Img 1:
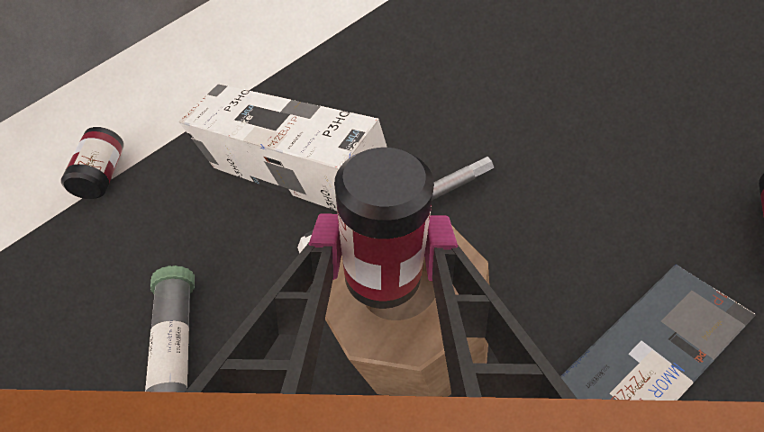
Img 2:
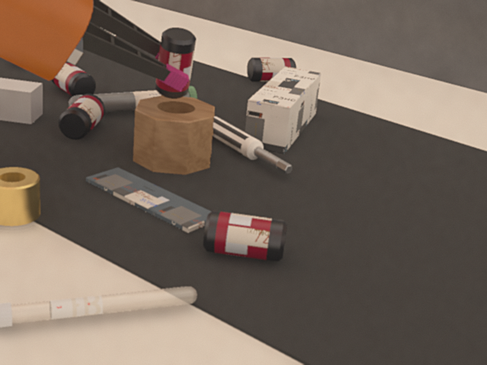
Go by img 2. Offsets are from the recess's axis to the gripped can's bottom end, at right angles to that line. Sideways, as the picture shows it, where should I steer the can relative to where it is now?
Further right

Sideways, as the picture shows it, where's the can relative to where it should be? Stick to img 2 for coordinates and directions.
Too far left

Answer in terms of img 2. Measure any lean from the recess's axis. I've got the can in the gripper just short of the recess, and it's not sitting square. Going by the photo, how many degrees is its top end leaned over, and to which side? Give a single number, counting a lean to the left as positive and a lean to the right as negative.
-4.0°

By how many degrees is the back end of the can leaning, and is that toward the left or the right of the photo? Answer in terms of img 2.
4.0°, toward the right.

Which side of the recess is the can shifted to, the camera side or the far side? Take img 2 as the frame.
The far side, 2.4 mm.

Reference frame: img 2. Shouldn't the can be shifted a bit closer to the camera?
Yes

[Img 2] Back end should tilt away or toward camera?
away

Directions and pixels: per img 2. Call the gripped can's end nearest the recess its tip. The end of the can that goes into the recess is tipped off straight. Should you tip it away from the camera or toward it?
toward
